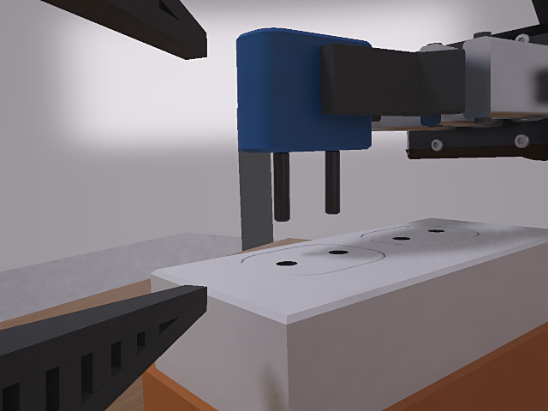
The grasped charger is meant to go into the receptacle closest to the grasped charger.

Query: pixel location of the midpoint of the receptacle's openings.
(313, 257)
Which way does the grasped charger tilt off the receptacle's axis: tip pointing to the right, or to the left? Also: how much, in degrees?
1.0° left
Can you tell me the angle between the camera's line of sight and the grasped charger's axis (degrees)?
81.3
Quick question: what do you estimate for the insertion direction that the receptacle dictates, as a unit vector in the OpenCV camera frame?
[0.03, 0.99, 0.10]
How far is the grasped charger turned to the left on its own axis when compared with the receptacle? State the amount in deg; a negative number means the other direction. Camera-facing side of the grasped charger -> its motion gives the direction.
1.3
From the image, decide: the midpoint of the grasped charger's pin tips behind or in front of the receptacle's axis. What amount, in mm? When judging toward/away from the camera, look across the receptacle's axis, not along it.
8 mm behind
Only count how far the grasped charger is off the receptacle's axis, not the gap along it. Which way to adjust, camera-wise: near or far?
Near.
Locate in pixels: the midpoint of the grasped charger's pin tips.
(308, 217)
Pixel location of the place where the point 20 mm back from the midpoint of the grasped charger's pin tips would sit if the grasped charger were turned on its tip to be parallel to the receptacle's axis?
(306, 145)
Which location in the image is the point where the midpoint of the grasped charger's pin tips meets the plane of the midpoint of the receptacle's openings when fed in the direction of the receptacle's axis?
(309, 251)
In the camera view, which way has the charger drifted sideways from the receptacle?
To the left
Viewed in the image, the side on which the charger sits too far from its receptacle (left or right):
Left
